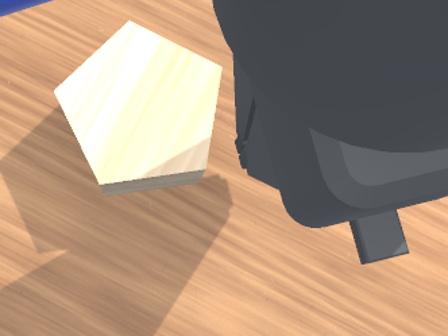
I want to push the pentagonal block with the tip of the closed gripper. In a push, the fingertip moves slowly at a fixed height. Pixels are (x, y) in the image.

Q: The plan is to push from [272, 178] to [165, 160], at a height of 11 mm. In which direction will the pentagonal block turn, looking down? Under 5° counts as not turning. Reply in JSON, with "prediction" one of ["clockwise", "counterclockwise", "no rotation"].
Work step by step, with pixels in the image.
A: In the image, it goes mostly left.
The center of mass is at [142, 116].
The push's line passes below the center of mass.
Pushing left, below the center of mass, turns it clockwise.
Answer: {"prediction": "clockwise"}
